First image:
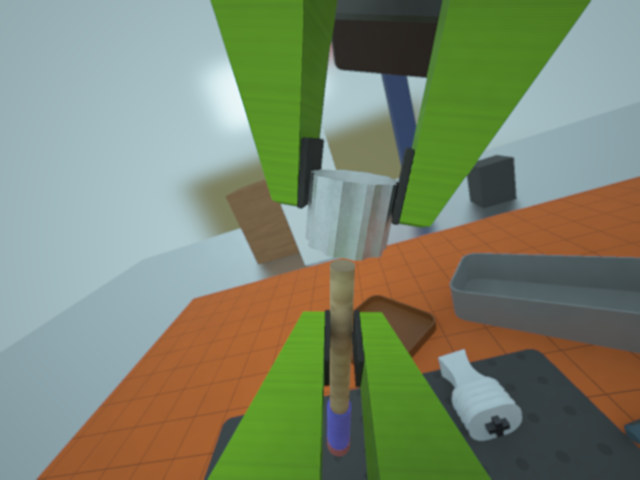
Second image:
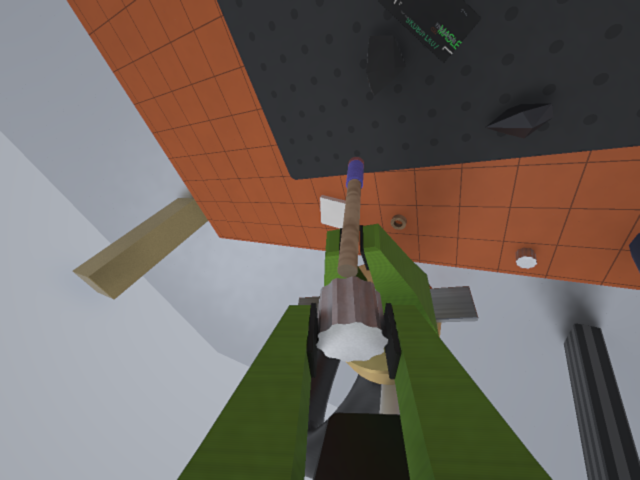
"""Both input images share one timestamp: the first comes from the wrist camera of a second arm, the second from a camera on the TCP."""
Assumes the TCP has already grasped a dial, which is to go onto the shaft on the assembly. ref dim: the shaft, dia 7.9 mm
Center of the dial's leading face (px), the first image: (345, 242)
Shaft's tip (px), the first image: (342, 265)
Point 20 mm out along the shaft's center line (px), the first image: (343, 203)
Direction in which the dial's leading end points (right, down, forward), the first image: [-0.10, 0.92, 0.37]
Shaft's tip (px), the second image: (347, 271)
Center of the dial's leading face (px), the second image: (349, 297)
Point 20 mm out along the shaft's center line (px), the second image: (343, 315)
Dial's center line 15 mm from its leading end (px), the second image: (351, 333)
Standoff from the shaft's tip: 10 mm
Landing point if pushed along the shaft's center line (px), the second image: (350, 277)
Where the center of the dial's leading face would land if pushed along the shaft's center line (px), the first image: (344, 272)

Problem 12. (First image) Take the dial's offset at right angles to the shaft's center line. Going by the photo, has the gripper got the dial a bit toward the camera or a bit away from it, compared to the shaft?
A bit toward the camera, 4 mm.

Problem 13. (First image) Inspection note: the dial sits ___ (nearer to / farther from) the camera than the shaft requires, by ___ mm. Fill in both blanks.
Nearer to, 4 mm

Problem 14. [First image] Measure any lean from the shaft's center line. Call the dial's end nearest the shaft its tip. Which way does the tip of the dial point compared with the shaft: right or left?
Left

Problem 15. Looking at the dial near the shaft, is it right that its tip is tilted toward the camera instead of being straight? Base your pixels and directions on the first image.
Yes

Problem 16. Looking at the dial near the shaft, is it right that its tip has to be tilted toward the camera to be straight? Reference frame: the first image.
No

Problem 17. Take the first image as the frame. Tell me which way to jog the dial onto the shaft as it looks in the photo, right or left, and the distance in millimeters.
Left, 1 millimeter

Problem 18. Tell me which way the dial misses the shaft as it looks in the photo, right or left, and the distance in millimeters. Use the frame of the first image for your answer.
Right, 1 millimeter
